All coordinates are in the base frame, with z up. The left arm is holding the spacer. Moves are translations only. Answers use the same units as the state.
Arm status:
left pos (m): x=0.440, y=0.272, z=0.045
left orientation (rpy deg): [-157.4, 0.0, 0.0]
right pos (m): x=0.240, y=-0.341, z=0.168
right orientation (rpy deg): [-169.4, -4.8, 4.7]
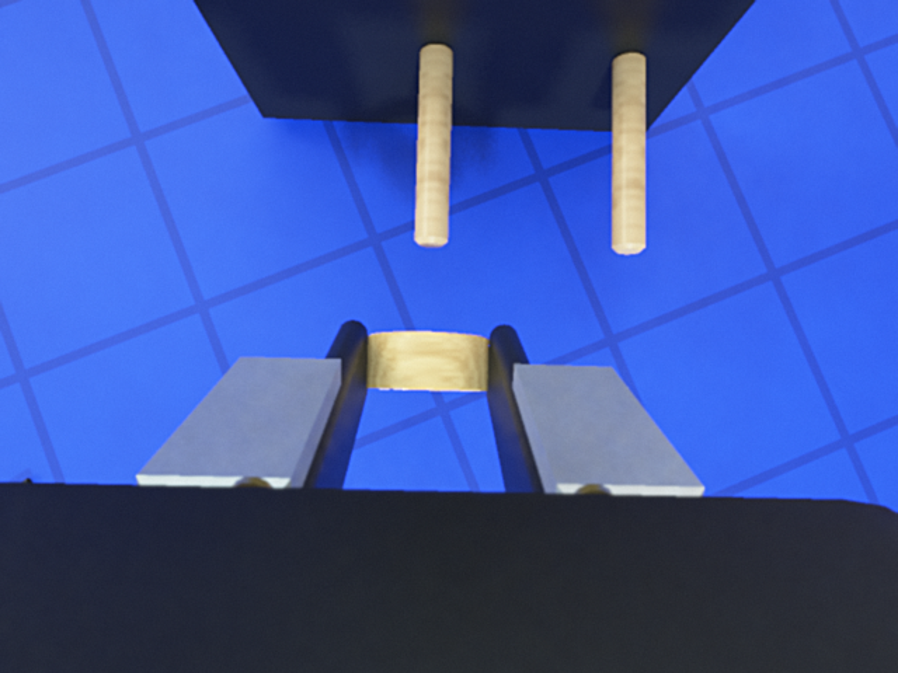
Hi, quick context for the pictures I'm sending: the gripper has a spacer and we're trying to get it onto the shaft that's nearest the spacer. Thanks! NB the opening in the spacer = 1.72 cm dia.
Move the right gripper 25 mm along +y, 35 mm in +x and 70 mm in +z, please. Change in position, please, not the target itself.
x=0.035, y=0.025, z=0.070
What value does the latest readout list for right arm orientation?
[-169.4, -4.8, 4.7]
